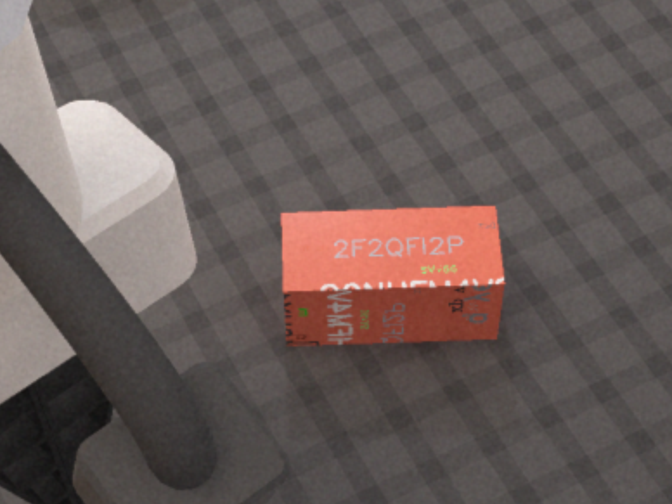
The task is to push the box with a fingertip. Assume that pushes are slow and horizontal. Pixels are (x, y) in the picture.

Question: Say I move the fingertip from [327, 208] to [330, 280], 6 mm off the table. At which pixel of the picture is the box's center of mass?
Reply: [390, 276]

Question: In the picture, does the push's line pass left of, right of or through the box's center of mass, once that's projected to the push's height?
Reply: Left of it

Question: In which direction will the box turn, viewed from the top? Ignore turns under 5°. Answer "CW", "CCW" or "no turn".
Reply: CCW
